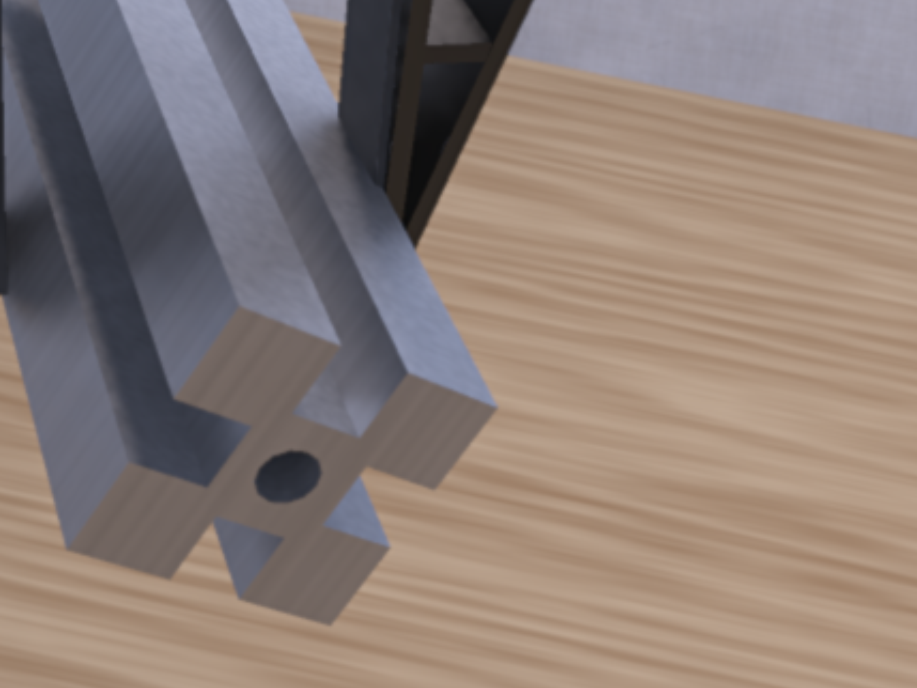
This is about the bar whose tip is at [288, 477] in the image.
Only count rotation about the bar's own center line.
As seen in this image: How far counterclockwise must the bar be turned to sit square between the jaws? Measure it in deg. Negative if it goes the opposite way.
30
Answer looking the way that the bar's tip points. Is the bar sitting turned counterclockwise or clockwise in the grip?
counterclockwise
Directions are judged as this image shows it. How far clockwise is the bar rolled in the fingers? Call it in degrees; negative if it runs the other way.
30
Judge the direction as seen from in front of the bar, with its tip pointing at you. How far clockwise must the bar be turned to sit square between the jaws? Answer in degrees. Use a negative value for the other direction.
-30
